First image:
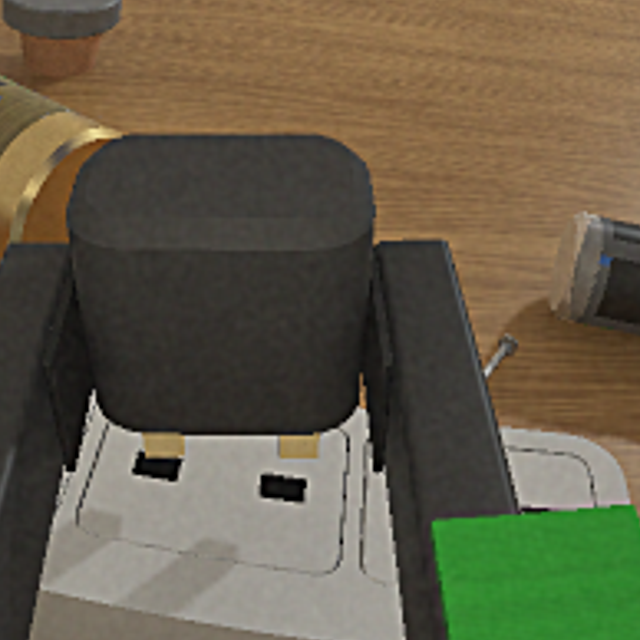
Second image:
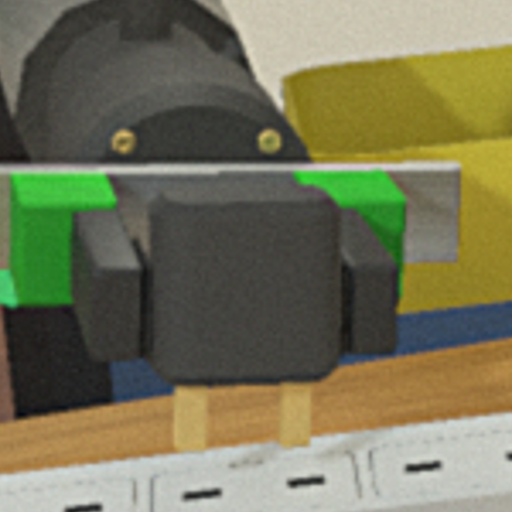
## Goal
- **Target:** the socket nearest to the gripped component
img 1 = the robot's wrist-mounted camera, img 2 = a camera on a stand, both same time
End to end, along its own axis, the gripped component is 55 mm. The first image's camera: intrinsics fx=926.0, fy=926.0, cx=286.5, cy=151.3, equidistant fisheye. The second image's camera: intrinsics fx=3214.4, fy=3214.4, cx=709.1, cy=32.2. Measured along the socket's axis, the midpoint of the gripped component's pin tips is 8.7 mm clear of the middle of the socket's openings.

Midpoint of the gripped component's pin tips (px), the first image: x=231, y=451
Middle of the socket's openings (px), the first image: x=219, y=477
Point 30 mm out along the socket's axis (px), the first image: x=235, y=350
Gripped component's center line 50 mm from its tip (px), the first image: x=221, y=203
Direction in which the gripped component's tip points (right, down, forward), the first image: [-0.01, 0.85, 0.52]
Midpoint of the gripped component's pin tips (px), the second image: x=242, y=448
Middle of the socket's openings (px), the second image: x=254, y=488
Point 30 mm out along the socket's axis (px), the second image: x=239, y=352
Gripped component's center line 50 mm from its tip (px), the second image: x=245, y=216
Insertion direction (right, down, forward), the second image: [0.07, 0.98, 0.20]
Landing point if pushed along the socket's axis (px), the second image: x=247, y=487
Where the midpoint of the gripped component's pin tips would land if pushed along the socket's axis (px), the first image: x=227, y=484
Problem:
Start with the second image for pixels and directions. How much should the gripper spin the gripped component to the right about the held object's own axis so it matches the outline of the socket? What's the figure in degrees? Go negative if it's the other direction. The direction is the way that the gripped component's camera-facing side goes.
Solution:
-7
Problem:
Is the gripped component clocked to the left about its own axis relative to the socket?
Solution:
No
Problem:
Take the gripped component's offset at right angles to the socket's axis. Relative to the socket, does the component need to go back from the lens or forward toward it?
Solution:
Forward toward the lens, 1.2 mm.
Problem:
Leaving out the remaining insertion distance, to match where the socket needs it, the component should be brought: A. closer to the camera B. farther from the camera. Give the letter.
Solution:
A
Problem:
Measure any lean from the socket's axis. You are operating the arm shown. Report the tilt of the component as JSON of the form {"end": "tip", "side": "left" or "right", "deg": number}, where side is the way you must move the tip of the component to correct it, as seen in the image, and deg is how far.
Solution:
{"end": "tip", "side": "right", "deg": 7}
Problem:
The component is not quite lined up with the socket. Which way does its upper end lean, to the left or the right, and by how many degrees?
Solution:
To the right, 7°
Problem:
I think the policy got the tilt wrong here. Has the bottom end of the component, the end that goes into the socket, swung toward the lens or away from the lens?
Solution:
toward
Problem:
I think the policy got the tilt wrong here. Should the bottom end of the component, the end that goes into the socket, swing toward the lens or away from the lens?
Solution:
away
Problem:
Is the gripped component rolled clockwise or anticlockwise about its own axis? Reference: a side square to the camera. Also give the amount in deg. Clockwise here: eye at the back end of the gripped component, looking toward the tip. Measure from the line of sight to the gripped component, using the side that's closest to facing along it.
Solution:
Anticlockwise, 8°
